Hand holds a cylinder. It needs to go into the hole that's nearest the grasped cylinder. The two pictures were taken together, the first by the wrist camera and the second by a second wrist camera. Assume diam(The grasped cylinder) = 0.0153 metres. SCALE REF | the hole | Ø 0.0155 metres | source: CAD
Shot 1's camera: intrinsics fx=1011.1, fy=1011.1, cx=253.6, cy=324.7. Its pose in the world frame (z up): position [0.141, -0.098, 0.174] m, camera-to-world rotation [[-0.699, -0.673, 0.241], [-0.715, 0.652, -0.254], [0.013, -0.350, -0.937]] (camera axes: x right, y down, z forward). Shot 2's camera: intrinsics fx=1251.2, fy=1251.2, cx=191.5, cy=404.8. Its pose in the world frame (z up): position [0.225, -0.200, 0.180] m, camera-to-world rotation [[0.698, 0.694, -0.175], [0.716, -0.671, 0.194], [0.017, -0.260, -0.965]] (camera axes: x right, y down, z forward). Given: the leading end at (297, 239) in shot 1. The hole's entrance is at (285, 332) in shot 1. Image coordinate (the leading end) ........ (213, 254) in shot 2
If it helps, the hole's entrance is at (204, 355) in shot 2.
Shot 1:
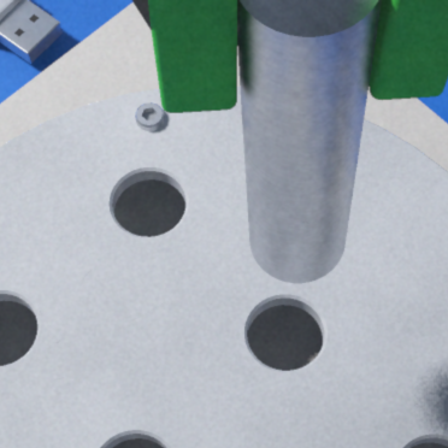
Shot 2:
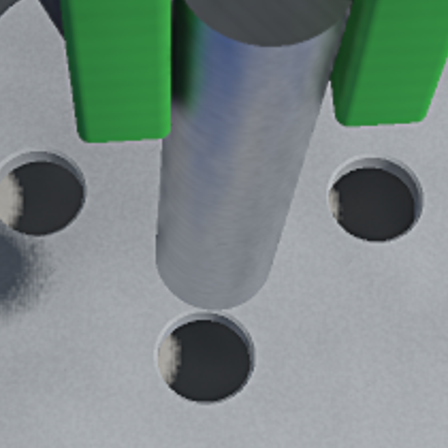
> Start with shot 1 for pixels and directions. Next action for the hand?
It's lined up and straight, so push it straight in.

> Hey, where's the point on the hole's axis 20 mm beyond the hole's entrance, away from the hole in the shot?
(290, 294)

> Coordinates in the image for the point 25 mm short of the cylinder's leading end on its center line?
(300, 160)

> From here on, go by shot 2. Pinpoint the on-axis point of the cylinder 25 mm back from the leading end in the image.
(229, 169)

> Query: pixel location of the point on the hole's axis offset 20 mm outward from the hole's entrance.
(208, 315)

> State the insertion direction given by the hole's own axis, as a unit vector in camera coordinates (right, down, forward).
[-0.02, 0.26, 0.97]

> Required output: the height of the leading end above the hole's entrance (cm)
4.37

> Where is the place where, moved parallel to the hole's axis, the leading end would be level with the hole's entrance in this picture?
(204, 355)

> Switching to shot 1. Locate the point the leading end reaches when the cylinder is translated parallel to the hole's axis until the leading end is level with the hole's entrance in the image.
(285, 333)
